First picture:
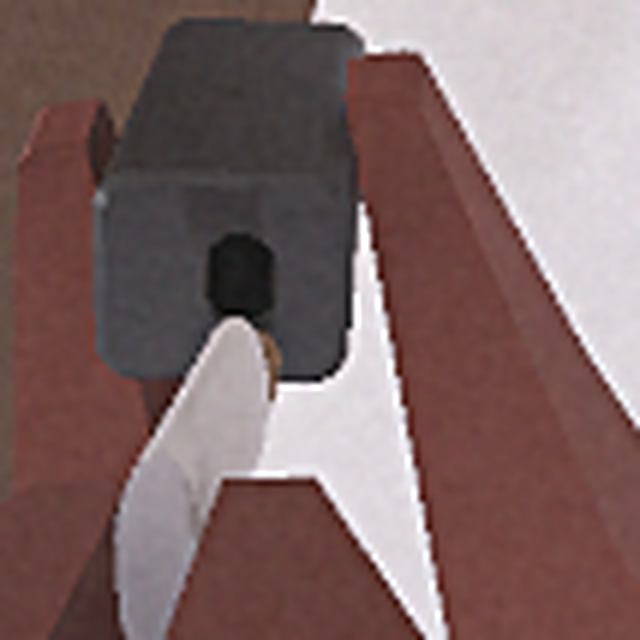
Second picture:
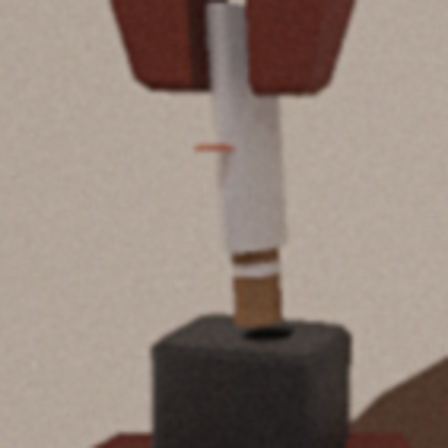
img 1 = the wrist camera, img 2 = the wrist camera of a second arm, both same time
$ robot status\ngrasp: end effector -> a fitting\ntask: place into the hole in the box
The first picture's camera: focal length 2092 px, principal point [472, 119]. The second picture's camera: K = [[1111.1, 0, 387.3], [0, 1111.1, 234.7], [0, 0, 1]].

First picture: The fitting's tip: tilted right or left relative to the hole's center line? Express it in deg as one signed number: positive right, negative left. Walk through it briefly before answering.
Tip at [251, 369]
30 mm back along its center line: [161, 548]
If it were straight, that would be at [211, 586]
The difference has a component of 56.0 px left
At about 17.07 px/mm, that's 56.0 / 17.07 = 3.3 mm
Its rear end leans asin(3.3 / 30) = 6° that way, so its tip points right
So: 6
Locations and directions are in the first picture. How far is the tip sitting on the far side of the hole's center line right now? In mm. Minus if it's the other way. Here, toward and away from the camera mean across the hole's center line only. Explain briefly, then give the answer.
The first picture: tip at [251, 369], hole at [240, 280]
The second picture: tip at [259, 322], hole at [267, 333]
Let g be the gap along the axis, d the offset away from the first picture's camera, and s the offset to the right in the first picture
s ≈ 2.0 mm
In the first picture it looks 6.1 mm out along the axis: 0.39 g + 0.92 d - 0.02 s = 6.1
In the second picture it looks 1.1 mm out along the axis: 0.97 g - 0.21 d - 0.11 s = 1.1
Solving: g = 2.6 mm, d = 5.6 mm
So: 5.6
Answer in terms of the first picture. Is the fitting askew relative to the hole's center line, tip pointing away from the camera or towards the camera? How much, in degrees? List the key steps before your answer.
Tip at [251, 369]
30 mm back along its center line: [161, 548]
If it were straight, that would be at [211, 586]
The difference has a component of 26.7 px towards the camera
At about 14.98 px/mm, that's 26.7 / 14.98 = 1.8 mm
Its rear end leans asin(1.8 / 30) = 3° that way, so its tip points away from the camera
So: 3° away
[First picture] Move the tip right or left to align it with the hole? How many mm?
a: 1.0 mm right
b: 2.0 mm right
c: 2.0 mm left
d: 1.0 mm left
c
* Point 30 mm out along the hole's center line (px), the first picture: [198, 476]
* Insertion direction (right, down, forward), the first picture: [-0.02, -0.31, 0.95]
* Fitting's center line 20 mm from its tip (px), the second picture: [248, 125]
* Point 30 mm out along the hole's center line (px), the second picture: [272, 49]
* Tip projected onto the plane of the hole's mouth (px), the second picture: [258, 346]
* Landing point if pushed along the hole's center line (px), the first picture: [254, 354]
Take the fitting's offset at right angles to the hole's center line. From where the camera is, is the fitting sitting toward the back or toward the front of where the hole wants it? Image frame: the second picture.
front
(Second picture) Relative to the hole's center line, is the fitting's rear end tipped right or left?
Left
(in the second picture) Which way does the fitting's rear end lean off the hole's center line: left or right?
Left
